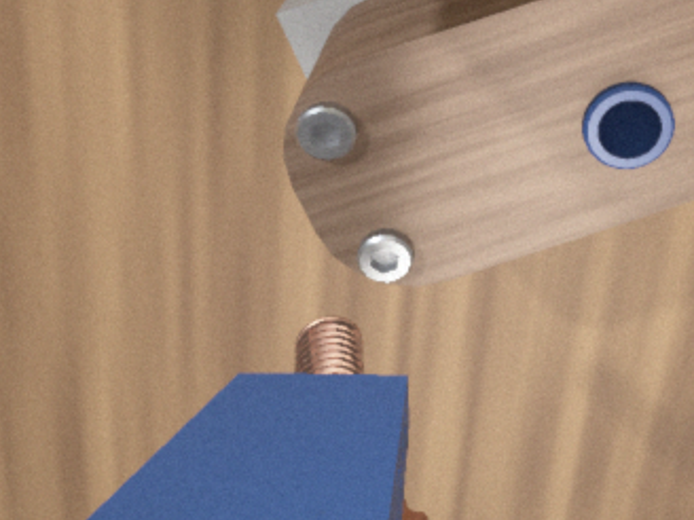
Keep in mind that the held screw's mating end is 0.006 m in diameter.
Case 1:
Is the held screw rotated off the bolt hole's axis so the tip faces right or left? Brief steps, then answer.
Tip at (329, 341)
10 mm back along its center line: (329, 420)
If it were straight, that would be at (309, 422)
The difference has a component of 20.2 px right
At about 12.74 px/mm, that's 20.2 / 12.74 = 1.6 mm
Its back end leans asin(1.6 / 10) = 9° that way, so its tip points left
Answer: left
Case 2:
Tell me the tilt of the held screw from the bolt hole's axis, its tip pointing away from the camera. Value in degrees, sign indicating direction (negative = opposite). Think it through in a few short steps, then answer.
Tip at (329, 341)
10 mm back along its center line: (329, 420)
If it were straight, that would be at (309, 422)
The difference has a component of 0.3 px away from the camera
At about 9.61 px/mm, that's 0.3 / 9.61 = 0.0 mm
Its back end leans asin(0.0 / 10) = 0° that way
Answer: 0
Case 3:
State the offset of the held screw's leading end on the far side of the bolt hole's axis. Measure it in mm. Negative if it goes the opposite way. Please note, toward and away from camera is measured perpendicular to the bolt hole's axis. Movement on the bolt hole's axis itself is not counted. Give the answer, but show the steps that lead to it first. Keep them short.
Tip at (329, 341), bolt hole at (629, 129)
Gap along the axis ≈ 6.6 mm
Pushed straight in, it lands at (340, 296)
Its miss has a component of 157.0 px away from the camera
Scale that way ≈ 8.86 px/mm
Offset = 157.0 / 8.86 = 17.7 mm
Answer: 17.7
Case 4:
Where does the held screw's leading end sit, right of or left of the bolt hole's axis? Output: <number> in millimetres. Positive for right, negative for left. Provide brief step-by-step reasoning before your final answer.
Tip at (329, 341), bolt hole at (629, 129)
Gap along the axis ≈ 6.6 mm
Pushed straight in, it lands at (340, 296)
Its miss has a component of 291.6 px left
Scale that way ≈ 10.33 px/mm
Offset = 291.6 / 10.33 = 28.2 mm
Answer: -28.2
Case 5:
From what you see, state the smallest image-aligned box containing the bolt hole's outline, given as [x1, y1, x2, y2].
[597, 99, 661, 159]
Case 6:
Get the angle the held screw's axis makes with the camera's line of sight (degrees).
38°
